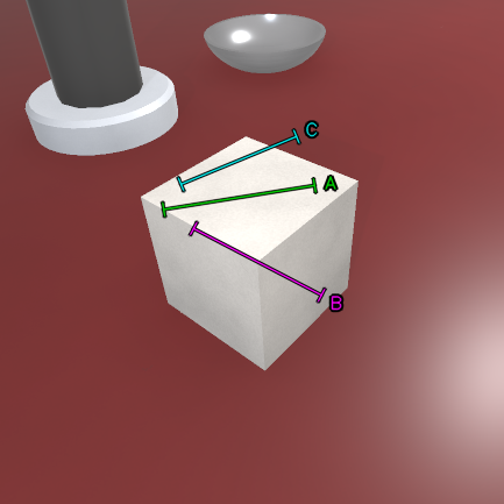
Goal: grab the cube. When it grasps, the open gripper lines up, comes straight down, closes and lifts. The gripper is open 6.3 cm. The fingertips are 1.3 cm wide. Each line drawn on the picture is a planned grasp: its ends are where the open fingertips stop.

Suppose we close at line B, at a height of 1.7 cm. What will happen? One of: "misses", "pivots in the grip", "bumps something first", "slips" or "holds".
holds
